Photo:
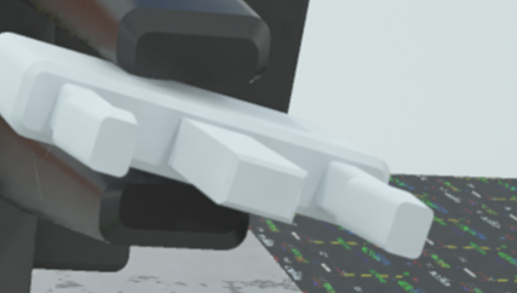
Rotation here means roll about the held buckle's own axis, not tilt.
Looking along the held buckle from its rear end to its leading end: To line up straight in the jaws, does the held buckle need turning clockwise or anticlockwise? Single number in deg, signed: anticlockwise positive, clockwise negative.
-12
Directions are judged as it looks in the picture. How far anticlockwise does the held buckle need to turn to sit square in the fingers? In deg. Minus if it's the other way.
12
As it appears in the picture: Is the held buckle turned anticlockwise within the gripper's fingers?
No
